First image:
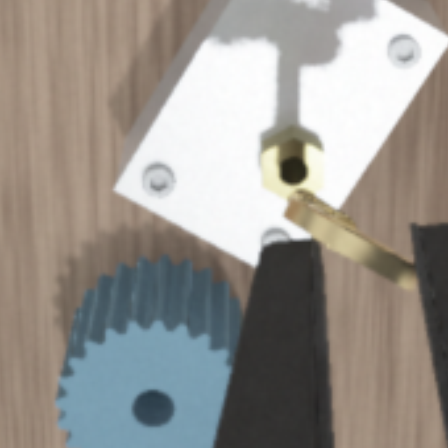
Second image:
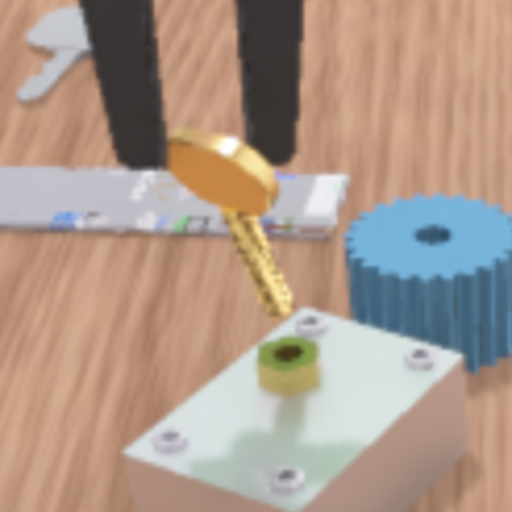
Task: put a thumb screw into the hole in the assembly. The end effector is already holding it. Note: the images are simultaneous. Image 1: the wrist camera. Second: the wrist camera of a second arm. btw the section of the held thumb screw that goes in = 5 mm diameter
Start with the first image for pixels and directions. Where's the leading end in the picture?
(301, 203)

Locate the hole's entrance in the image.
(293, 171)

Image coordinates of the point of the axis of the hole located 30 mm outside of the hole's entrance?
(305, 269)

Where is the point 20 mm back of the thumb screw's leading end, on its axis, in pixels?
(331, 226)

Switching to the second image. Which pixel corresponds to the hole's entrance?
(287, 353)

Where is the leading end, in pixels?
(278, 307)

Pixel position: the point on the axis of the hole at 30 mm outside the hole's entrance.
(266, 190)

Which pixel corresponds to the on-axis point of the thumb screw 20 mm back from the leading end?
(243, 224)

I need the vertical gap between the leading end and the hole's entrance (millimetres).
7.9

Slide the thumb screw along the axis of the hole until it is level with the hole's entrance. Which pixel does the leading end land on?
(284, 348)

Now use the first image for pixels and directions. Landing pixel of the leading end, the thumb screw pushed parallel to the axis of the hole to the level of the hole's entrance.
(298, 180)

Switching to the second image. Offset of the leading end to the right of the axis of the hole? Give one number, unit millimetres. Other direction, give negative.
-0.5

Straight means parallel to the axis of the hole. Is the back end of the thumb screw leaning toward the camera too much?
Yes

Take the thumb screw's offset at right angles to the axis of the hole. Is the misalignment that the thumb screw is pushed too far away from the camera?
Yes

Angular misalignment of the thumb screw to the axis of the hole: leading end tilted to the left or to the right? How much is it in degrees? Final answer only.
11° right

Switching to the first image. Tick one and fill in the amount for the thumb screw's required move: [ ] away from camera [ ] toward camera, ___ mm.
Toward camera, 1.7 mm

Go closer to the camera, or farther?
Closer.
